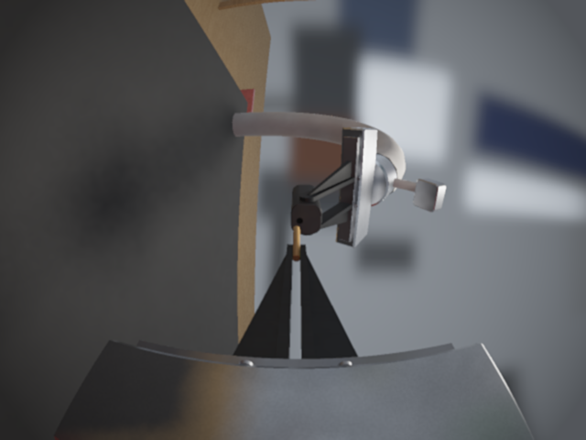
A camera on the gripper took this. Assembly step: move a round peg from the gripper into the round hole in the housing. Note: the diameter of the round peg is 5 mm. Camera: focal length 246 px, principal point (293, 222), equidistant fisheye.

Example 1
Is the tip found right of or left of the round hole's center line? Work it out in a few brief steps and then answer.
Tip at (296, 228), round hole at (299, 220)
Gap along the axis ≈ 11.9 mm
Pushed straight in, it lands at (296, 222)
Its miss has a component of 3.2 px left
Scale that way ≈ 1.19 px/mm
Offset = 3.2 / 1.19 = 2.7 mm
=> Left
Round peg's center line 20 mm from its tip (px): (296, 240)
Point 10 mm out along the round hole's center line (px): (299, 225)
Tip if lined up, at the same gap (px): (299, 226)
